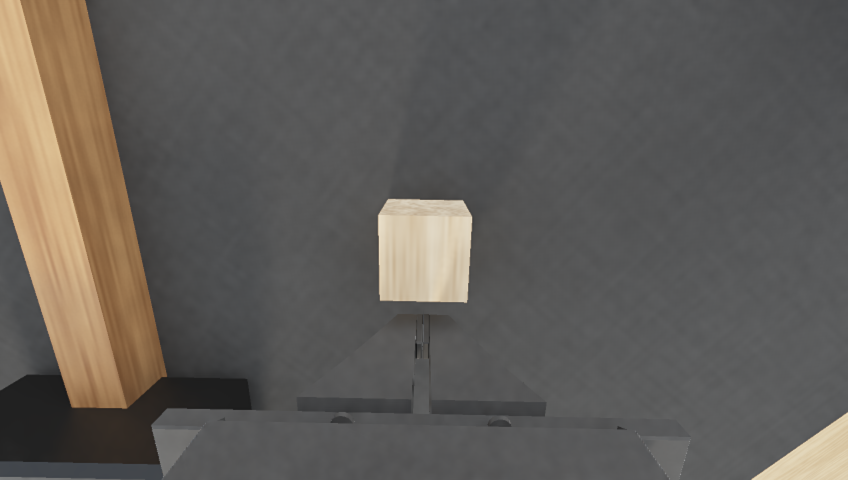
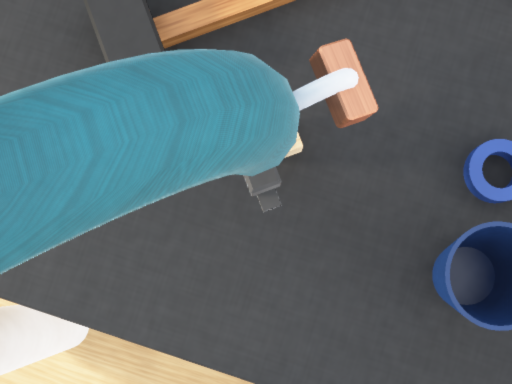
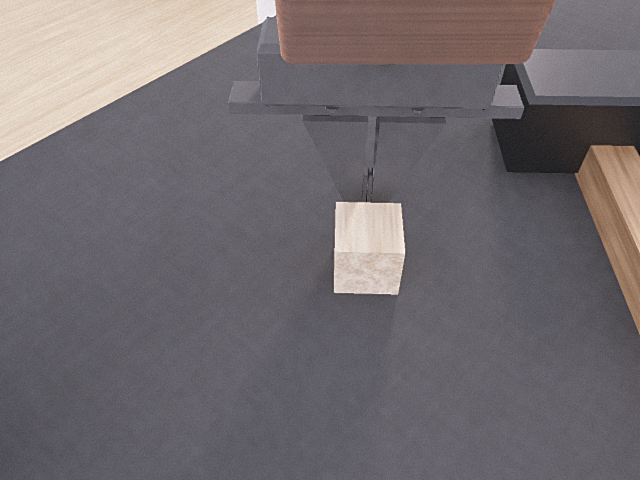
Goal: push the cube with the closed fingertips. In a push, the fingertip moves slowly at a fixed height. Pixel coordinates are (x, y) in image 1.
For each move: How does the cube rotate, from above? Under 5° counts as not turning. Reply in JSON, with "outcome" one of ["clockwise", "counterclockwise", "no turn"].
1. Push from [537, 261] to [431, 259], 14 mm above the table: {"outcome": "clockwise"}
